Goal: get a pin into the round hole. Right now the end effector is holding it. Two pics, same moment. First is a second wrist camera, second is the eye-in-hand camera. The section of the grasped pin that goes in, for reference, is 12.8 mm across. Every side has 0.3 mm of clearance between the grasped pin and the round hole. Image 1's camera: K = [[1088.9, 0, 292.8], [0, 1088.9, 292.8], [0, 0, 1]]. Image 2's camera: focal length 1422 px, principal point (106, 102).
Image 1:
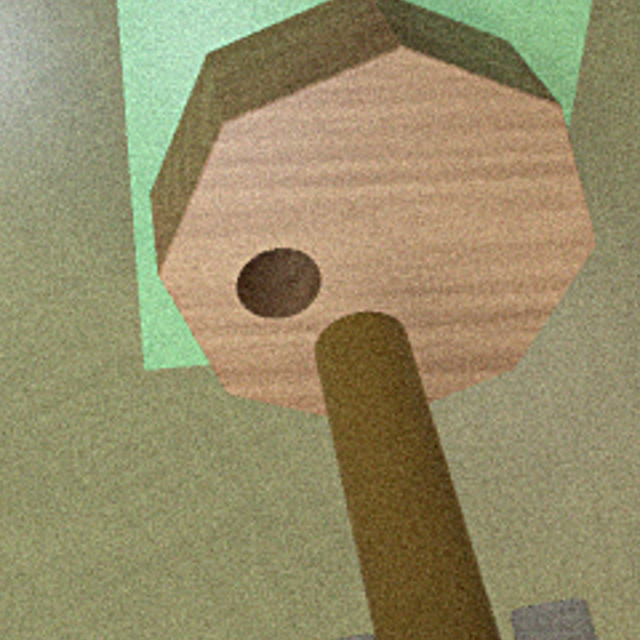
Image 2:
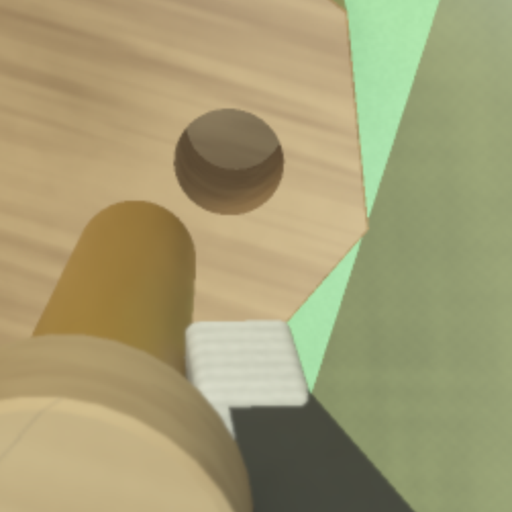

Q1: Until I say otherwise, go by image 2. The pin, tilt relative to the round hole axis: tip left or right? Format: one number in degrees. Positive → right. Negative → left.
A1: -1
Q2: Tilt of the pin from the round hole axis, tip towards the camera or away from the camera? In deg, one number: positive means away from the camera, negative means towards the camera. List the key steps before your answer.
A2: If it were straight, the pin would be seen about 20° from end-on
It's seen about 12° from end-on
Its back end leans 20 - 12 = 8° towards the camera, so its tip points away from the camera
=> +8
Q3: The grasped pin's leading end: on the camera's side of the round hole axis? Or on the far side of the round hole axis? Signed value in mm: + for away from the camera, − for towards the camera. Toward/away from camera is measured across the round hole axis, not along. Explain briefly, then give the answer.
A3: Image 2: tip at (135, 260), round hole at (228, 162)
Image 1: tip at (361, 346), round hole at (279, 284)
Let g be the gap along the axis, d the offset away from image 2's camera, and s the offset to the right in image 2
s ≈ -7.6 mm
In image 2 it looks 11.7 mm out along the axis: 0.26 g + 0.96 d + 0.08 s = 11.7
In image 1 it looks 10.7 mm out along the axis: 0.58 g - 0.8 d - 0.14 s = 10.7
Solving: g = 25.0 mm, d = 6.1 mm
=> +6.1
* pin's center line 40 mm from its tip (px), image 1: (429, 609)
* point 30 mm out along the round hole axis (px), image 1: (312, 412)
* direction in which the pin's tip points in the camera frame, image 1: [-0.14, -0.67, 0.73]
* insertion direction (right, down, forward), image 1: [-0.16, -0.57, 0.81]
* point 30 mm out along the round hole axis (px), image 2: (216, 238)
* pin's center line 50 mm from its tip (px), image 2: (96, 409)
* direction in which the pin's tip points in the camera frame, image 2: [0.08, -0.10, 0.99]
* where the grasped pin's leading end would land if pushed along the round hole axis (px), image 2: (156, 194)
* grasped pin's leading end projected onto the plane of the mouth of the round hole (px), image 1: (327, 245)
